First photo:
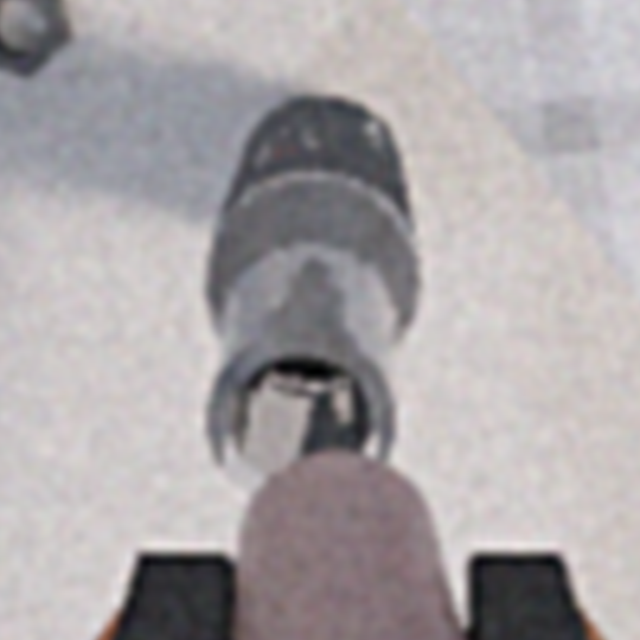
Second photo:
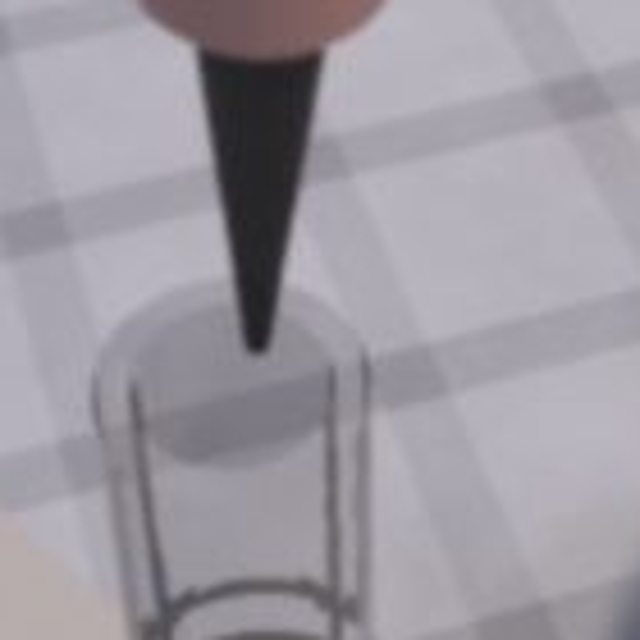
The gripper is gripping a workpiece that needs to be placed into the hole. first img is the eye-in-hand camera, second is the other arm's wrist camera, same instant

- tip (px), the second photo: (256, 345)
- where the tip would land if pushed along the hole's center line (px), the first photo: (322, 394)
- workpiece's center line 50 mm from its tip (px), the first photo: (342, 583)
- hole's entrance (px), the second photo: (230, 383)
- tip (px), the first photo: (322, 395)
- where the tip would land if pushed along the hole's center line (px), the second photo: (257, 346)
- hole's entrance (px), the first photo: (300, 422)
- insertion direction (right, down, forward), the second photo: [0.02, 0.75, 0.67]
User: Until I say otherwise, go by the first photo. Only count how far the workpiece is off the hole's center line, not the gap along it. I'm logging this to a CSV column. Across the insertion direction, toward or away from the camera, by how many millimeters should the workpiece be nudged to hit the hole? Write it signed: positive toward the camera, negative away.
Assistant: -3.7
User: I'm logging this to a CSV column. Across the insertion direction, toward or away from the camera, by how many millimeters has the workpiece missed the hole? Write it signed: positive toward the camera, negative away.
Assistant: 3.7
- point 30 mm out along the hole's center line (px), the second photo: (209, 127)
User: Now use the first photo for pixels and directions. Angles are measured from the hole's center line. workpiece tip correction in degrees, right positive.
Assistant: 3
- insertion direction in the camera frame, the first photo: [0.00, -0.32, 0.95]
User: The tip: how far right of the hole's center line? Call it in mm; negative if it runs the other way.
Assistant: +2.3
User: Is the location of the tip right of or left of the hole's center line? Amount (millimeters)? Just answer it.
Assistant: right, 2.3 mm
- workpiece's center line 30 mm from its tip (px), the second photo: (260, 87)
